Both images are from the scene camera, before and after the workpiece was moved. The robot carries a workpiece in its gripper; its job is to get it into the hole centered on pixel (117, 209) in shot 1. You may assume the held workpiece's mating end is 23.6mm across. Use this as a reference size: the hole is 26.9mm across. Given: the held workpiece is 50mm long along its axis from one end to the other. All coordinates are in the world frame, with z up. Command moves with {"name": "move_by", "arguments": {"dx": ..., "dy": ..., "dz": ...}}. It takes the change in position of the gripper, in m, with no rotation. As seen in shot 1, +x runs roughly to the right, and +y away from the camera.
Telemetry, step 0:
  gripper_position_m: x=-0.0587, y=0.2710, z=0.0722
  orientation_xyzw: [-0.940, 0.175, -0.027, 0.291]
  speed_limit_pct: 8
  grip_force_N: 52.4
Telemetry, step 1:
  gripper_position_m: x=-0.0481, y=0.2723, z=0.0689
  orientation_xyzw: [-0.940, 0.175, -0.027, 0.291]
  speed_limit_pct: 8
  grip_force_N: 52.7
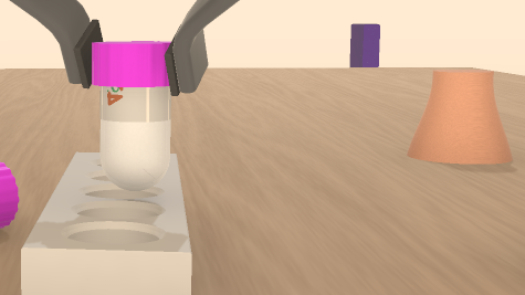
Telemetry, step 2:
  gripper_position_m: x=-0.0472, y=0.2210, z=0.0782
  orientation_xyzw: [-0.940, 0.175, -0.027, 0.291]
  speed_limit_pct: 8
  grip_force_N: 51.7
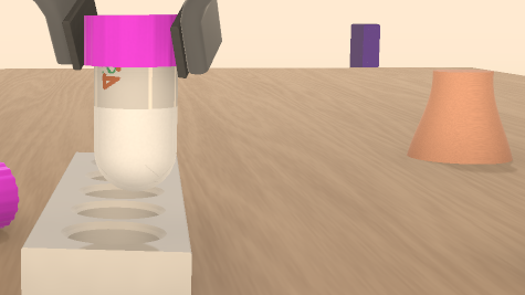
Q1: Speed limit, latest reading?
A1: 8%
